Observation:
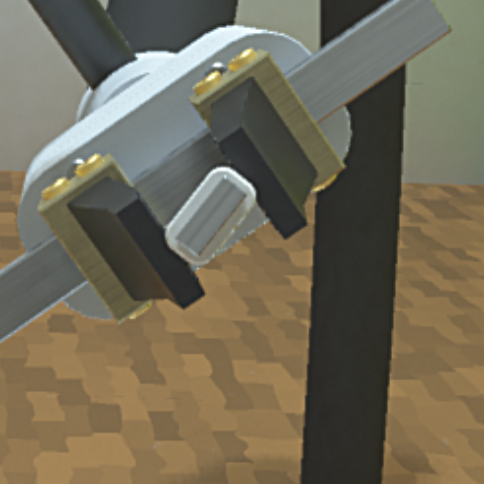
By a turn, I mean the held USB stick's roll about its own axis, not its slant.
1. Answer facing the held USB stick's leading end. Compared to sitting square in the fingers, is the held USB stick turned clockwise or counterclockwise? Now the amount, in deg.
17° counterclockwise
